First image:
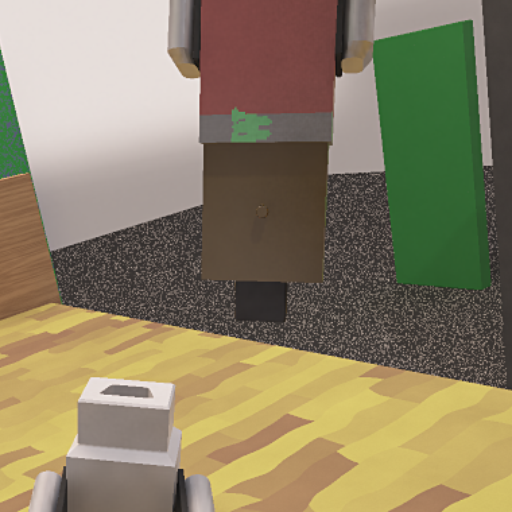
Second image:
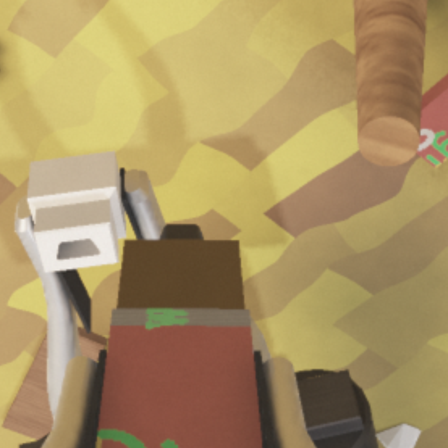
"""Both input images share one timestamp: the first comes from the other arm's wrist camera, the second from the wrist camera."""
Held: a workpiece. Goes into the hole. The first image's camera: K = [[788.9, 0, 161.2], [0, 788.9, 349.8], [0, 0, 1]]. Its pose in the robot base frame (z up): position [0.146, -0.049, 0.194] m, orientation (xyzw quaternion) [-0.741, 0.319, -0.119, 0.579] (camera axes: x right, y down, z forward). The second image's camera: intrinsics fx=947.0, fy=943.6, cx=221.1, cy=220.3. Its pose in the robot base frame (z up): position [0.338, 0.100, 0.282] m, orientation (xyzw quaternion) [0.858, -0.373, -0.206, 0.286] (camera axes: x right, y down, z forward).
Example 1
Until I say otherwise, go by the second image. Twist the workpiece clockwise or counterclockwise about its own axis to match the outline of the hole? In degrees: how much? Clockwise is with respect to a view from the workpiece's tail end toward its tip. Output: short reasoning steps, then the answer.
Across its tip, its midline runs from (158, 233) to (205, 234)
Matched to the hole, that would run from (158, 236) to (205, 231)
So it's rolled about 8° clockwise
=> 8° counterclockwise
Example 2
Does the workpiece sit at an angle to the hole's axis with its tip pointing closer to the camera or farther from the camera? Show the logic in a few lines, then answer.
If it were straight, the workpiece would be seen about 40° from end-on
It's seen about 32° from end-on
Its tail end leans 40 - 32 = 8° closer to the camera, so its tip points farther from the camera
=> farther
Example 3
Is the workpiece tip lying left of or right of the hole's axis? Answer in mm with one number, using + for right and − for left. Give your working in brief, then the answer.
Tip at (181, 233), hole at (77, 249)
Gap along the axis ≈ 11.2 mm
Pushed straight in, it lands at (177, 196)
Its miss has a component of 102.6 px right
Scale that way ≈ 5.18 px/mm
Offset = 102.6 / 5.18 = 19.8 mm
=> 19.8
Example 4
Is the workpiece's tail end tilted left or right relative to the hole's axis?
left
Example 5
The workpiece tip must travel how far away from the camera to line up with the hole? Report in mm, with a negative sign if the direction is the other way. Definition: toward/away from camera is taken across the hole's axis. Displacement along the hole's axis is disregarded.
12.3
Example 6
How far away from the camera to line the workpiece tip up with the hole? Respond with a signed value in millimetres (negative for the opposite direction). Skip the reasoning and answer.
12.3
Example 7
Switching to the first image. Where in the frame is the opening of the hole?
(128, 391)
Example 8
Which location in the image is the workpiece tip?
(261, 319)
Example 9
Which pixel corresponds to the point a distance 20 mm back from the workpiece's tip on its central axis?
(265, 200)
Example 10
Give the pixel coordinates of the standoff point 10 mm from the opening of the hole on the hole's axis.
(130, 334)
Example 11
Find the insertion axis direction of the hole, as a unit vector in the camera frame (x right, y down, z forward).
[-0.05, 0.94, 0.33]
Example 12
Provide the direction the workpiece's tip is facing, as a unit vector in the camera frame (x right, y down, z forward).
[-0.01, 0.98, 0.18]
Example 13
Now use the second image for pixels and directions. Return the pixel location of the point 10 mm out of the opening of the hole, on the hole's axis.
(76, 283)
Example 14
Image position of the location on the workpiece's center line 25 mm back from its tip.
(180, 315)
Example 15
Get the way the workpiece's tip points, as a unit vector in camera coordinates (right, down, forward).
[-0.03, -0.51, 0.86]
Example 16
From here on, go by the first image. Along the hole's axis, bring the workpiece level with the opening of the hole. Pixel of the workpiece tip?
(255, 380)
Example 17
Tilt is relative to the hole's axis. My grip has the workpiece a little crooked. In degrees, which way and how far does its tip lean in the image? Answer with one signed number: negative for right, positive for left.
-3°
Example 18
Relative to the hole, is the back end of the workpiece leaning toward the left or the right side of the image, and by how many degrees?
Toward the left side, 3 degrees
